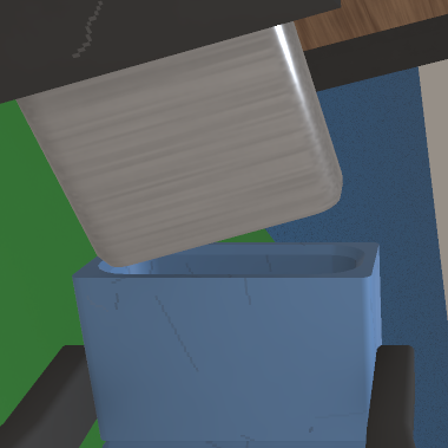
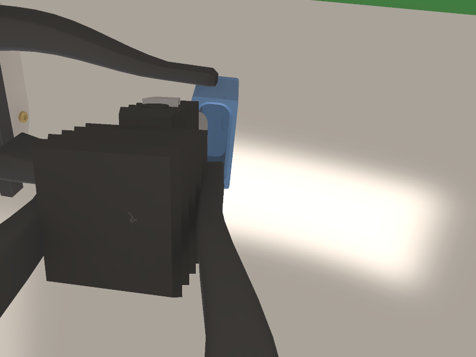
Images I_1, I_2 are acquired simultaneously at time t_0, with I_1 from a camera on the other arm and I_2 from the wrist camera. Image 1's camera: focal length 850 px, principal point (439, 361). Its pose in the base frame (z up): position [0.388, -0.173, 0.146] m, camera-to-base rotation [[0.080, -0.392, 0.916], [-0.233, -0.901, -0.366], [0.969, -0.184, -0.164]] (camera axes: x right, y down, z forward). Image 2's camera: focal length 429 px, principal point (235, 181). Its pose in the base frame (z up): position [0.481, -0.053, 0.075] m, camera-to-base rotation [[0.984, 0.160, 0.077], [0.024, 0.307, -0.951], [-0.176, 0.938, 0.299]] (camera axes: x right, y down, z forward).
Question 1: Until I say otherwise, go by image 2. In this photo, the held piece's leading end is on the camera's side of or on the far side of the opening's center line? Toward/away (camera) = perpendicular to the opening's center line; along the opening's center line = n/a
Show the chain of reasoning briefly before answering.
Image 2: leading end at (194, 153), opening at (211, 145)
Image 1: leading end at (225, 223), opening at (234, 258)
Let g be the gap along the axis, d the offset away from image 2's camera, and s the offset to the right in image 2
s ≈ -5.1 mm
In image 2 it looks 3.3 mm out along the axis: 0.45 g + 0.89 d + 0.03 s = 3.3
In image 1 it looks 3.9 mm out along the axis: 0.96 g - 0.09 d + 0.26 s = 3.9
Solving: g = 5.5 mm, d = 1.1 mm
=> far side

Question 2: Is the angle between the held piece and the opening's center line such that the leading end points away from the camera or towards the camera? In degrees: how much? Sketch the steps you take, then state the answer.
Leading end at (194, 153)
50 mm back along its center line: (129, 204)
If it were straight, that would be at (172, 256)
The difference has a component of 37.6 px towards the camera
At about 3.58 px/mm, that's 37.6 / 3.58 = 10.5 mm
Its rear end leans asin(10.5 / 50) = 12° that way, so its leading end points away from the camera
=> away, 12 degrees

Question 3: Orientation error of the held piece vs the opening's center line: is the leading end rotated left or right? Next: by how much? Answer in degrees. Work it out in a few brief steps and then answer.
Leading end at (194, 153)
50 mm back along its center line: (129, 204)
If it were straight, that would be at (172, 256)
The difference has a component of 50.6 px left
At about 4.62 px/mm, that's 50.6 / 4.62 = 11.0 mm
Its rear end leans asin(11.0 / 50) = 13° that way, so its leading end points right
=> right, 13 degrees

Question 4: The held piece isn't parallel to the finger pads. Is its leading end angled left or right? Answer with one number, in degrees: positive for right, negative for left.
10

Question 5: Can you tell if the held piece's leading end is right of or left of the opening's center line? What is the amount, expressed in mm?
left, 5.1 mm

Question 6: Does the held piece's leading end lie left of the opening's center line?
yes

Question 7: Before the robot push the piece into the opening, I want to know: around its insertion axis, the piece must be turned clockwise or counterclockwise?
Clockwise

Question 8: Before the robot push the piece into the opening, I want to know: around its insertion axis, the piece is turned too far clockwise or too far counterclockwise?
Too far counterclockwise

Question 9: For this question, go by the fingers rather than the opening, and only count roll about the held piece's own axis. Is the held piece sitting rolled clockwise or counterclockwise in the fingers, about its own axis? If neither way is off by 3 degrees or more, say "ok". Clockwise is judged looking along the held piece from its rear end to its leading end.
ok
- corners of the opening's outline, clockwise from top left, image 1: (97, 271), (128, 247), (359, 247), (351, 271)
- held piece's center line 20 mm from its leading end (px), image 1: (148, 38)
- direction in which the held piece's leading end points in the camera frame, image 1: [0.23, 0.80, 0.56]
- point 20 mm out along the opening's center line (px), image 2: (207, 175)
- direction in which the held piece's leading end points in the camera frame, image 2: [0.19, -0.28, 0.94]
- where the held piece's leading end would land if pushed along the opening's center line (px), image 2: (196, 145)
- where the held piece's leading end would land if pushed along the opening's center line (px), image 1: (230, 271)
